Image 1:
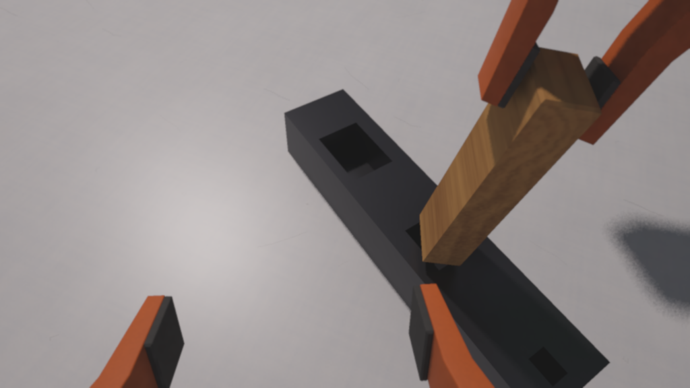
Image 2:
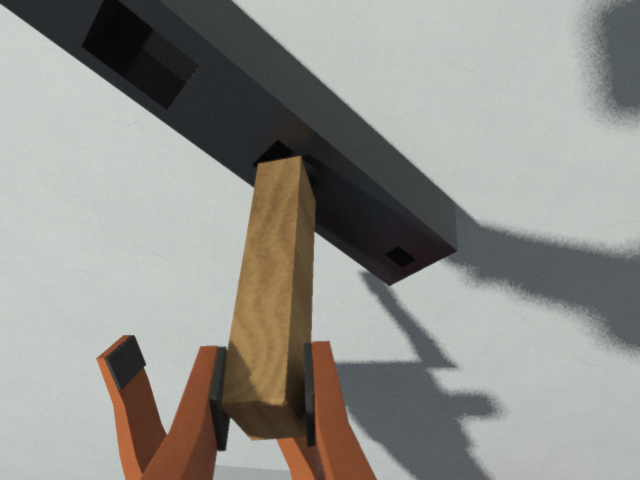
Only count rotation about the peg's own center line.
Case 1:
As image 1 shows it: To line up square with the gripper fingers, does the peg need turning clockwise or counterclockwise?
clockwise
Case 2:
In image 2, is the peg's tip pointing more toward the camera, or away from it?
away
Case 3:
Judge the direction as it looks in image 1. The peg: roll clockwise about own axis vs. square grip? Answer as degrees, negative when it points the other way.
-14
